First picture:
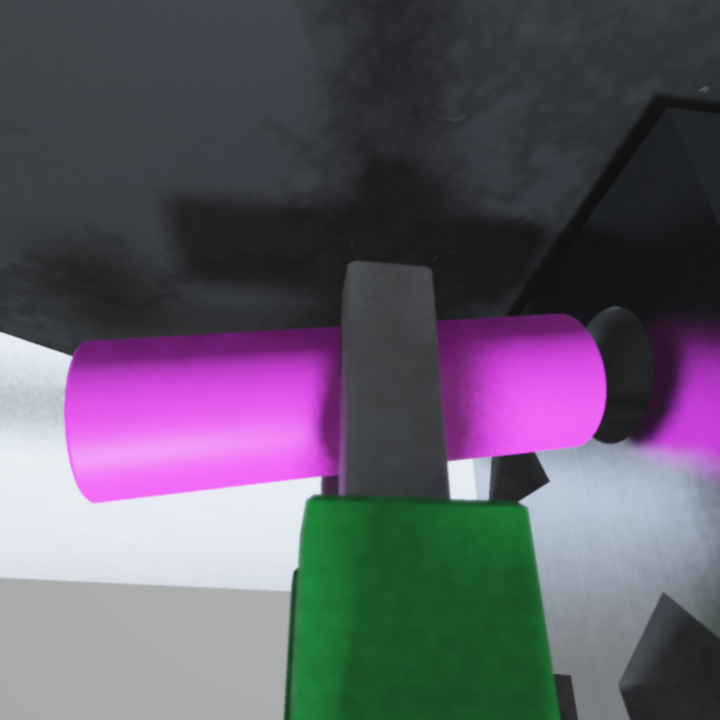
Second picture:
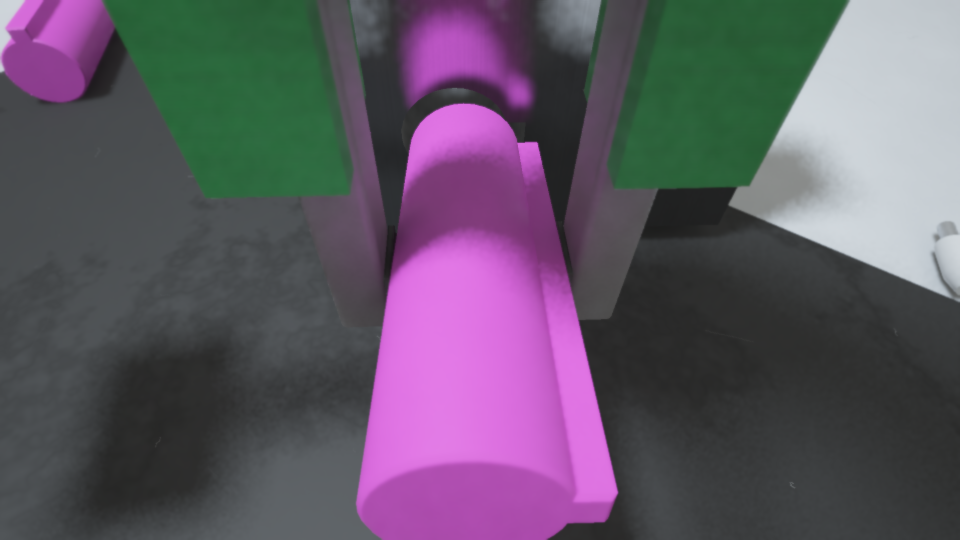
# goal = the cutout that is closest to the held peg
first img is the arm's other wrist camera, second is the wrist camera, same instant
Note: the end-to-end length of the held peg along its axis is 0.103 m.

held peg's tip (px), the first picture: (563, 379)
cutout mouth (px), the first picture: (607, 375)
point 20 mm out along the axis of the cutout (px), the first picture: (526, 370)
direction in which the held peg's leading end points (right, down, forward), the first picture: [0.97, -0.07, 0.21]
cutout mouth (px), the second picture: (455, 135)
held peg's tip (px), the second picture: (464, 154)
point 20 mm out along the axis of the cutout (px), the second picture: (456, 180)
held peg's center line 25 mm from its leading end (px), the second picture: (465, 203)
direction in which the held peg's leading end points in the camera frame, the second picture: [-0.03, -0.66, 0.75]
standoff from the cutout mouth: 10 mm
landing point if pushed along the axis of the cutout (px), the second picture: (463, 134)
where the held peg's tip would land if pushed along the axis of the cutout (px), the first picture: (602, 382)
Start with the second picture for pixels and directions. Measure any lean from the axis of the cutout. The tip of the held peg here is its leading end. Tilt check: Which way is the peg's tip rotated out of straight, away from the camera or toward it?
The tip is rotated 10° away from the camera.
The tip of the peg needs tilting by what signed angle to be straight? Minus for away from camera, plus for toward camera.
+10°
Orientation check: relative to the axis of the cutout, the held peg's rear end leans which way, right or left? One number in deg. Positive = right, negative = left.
-1
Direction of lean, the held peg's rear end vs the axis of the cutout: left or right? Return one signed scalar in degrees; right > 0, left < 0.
-1
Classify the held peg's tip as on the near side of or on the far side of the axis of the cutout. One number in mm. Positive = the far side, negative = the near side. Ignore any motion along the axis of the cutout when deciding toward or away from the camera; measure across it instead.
-1
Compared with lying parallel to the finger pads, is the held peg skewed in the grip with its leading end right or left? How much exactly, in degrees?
1° right
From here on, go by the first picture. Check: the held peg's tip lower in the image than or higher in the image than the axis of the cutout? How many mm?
2 mm lower
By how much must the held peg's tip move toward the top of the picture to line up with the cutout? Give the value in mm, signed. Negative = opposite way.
+2
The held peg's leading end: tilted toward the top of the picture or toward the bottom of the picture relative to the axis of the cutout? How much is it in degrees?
8° up
